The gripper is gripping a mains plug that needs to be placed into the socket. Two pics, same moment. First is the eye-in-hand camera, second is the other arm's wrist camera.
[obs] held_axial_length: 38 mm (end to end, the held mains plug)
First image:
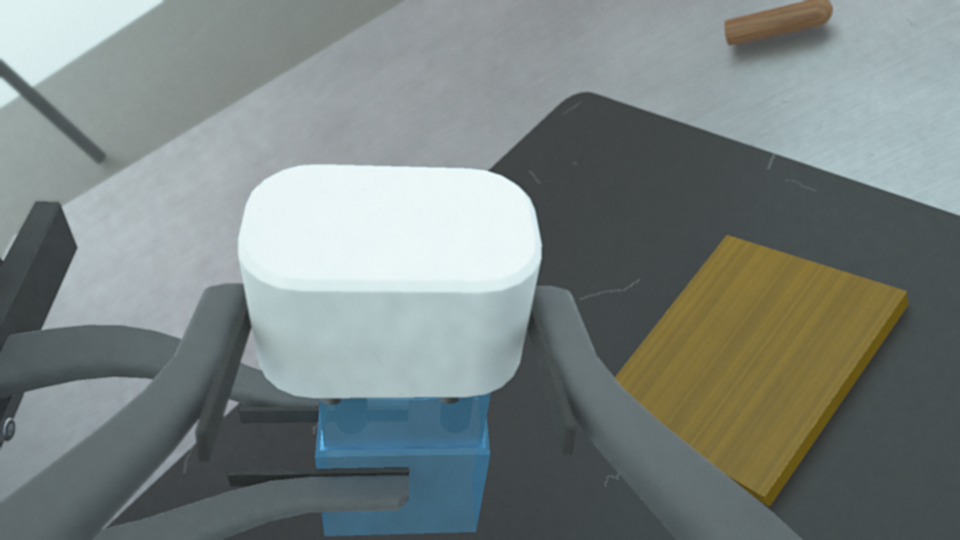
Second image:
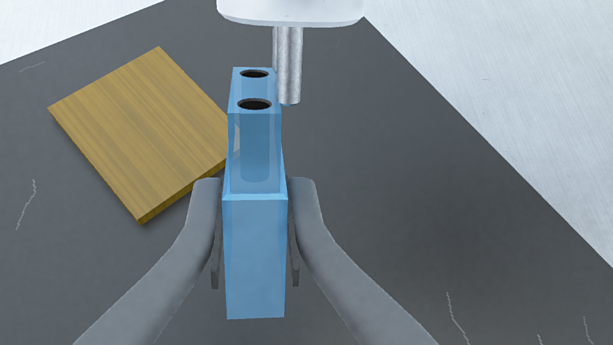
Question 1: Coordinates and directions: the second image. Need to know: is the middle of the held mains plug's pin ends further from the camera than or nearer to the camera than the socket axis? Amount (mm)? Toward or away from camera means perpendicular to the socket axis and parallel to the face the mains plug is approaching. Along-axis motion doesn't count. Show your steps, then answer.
The second image: tip at [285, 85], socket at [254, 87]
The first image: tip at [391, 395], socket at [405, 370]
Let g be the gap along the axis, d the offset away from the second image's camera, and s the offset to the right in the second image
s ≈ 6.1 mm
In the second image it looks 0.4 mm out along the axis: 0.95 g + 0.32 d - 0.01 s = 0.4
In the first image it looks -2.2 mm across the axis (right is positive): 1.0 d = -2.2
Solving: g = 1.2 mm, d = -2.2 mm
=> Nearer, 2.2 mm

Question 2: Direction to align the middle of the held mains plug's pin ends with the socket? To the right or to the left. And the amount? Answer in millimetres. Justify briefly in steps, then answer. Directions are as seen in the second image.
Tip at [285, 85], socket at [254, 87]
Gap along the axis ≈ 1.2 mm
Pushed straight in, it lands at [284, 91]
Its miss has a component of 30.4 px to the right
Scale that way ≈ 4.98 px/mm
Offset = 30.4 / 4.98 = 6.1 mm
=> Left, 6.1 mm
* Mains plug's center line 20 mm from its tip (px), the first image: [392, 314]
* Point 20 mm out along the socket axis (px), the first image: [408, 289]
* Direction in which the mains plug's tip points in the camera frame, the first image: [-0.09, 0.71, 0.70]
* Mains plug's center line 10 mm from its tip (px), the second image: [286, 34]
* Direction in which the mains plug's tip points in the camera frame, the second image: [-0.05, 0.88, 0.47]
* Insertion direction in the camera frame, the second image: [-0.05, 0.88, 0.47]
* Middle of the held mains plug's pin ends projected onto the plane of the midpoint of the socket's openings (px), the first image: [391, 399]
